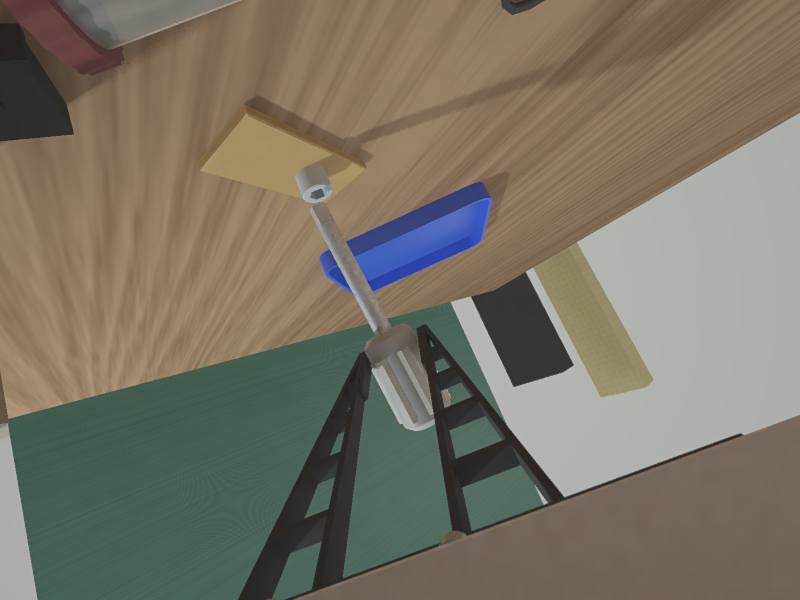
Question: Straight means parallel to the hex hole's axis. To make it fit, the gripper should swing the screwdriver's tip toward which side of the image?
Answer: Right
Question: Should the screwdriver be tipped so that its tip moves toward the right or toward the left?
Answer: Its tip should move toward the right.
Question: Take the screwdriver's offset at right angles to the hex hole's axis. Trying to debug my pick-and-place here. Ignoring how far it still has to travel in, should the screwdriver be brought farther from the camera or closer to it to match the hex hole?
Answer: Farther
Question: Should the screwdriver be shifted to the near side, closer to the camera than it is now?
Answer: No
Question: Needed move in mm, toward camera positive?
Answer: -2 mm
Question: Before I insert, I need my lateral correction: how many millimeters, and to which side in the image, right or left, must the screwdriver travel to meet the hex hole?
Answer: 3 mm, right
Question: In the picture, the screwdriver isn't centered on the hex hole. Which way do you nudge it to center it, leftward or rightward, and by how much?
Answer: Rightward, 3 mm
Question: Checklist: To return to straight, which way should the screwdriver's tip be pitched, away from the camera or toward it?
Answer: The tip should be pitched 9° away from the camera.
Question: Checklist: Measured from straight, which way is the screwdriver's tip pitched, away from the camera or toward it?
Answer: The tip is pitched 9° toward the camera.
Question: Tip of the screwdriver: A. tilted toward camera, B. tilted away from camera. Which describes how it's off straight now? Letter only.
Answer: A
